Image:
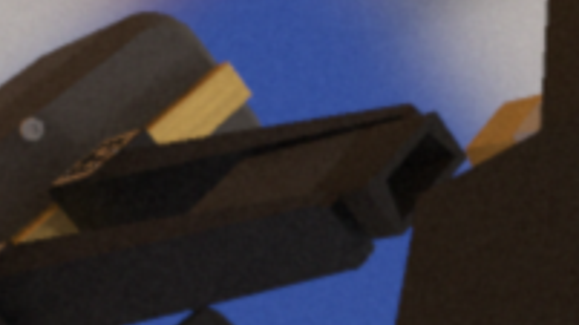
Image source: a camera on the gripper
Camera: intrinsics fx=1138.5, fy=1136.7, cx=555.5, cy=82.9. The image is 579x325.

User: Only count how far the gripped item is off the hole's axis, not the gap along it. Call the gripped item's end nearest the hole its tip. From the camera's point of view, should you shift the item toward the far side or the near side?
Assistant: The near side
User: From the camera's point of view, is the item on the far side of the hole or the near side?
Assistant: The far side
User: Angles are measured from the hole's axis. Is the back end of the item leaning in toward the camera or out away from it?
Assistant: toward
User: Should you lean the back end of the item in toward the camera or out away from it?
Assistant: away
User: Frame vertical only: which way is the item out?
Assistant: Toward the top
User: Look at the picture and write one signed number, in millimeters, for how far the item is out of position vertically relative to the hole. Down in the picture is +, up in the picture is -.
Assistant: -2.1 mm
